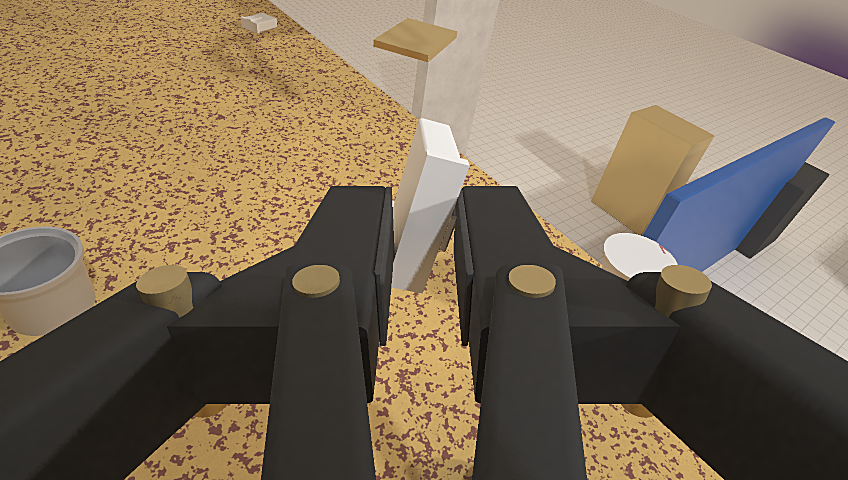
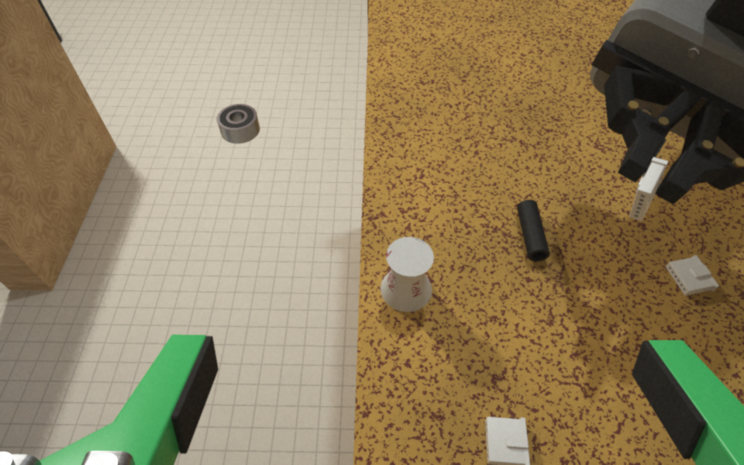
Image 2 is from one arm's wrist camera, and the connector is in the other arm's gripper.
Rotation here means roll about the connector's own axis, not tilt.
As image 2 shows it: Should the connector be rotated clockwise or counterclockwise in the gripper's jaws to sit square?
Clockwise
